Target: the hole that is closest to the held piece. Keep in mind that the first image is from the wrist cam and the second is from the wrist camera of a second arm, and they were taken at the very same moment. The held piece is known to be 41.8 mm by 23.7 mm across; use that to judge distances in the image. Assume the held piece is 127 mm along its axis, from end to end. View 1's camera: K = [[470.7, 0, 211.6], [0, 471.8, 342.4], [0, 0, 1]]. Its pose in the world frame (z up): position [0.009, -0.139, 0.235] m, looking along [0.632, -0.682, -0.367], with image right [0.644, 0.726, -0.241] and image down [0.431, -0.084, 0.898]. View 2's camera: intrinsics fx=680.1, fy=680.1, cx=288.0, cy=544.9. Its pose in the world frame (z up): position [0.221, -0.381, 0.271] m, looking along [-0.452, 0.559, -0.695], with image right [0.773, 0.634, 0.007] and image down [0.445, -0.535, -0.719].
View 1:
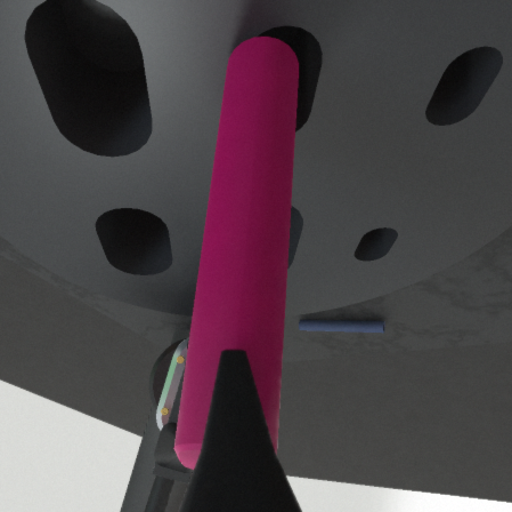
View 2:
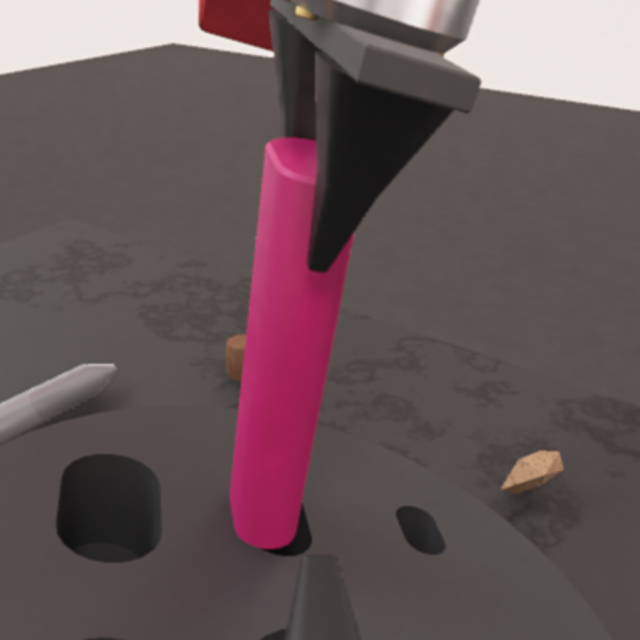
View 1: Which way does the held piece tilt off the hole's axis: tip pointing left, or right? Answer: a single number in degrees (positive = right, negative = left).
6.1

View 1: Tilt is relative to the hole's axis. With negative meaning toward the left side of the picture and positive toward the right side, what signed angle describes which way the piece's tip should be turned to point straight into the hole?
-6.1°

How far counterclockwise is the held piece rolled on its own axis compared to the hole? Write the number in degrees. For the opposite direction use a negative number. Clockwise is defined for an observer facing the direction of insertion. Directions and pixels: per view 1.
0.0

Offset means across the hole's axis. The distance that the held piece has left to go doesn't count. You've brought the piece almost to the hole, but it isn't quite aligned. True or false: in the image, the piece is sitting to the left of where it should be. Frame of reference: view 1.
True

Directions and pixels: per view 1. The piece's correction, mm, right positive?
6.2 mm

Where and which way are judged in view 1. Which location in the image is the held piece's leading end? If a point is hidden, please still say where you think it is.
(260, 93)

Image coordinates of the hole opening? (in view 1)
(278, 89)

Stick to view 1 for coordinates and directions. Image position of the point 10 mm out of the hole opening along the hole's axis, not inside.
(279, 111)

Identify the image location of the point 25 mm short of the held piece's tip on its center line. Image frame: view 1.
(254, 148)

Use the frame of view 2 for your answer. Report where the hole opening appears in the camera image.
(275, 517)

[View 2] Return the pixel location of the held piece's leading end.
(261, 514)

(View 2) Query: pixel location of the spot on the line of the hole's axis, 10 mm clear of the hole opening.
(281, 498)

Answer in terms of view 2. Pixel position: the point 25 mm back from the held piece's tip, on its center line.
(269, 463)

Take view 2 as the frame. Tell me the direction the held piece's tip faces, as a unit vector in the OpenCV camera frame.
[-0.14, 0.73, 0.67]

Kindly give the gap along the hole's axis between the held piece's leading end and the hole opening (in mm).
1.3

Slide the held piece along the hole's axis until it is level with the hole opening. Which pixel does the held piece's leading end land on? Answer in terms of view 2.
(260, 516)

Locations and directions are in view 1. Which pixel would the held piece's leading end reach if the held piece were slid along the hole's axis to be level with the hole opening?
(260, 90)
